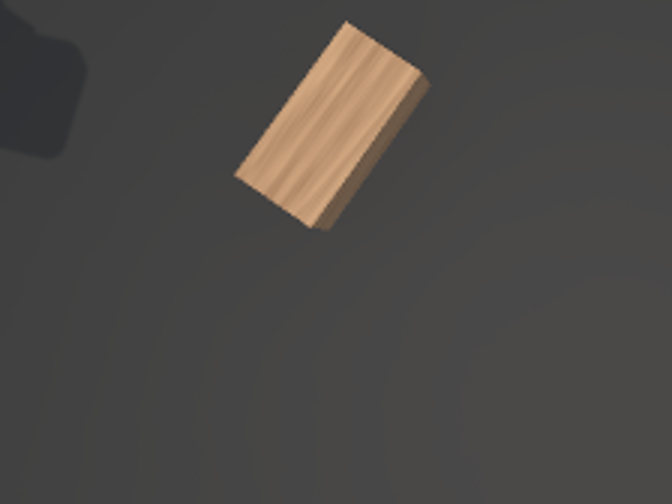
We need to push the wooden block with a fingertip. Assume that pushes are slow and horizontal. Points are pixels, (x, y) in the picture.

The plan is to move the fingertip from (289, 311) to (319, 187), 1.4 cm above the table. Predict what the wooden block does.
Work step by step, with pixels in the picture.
In the picture, it goes mostly up.
The center of mass is at (337, 127).
The push's line passes through the center of mass.
Pushing up, through the center of mass, slides it with almost no turn.
Answer: It slides along with almost no turn.
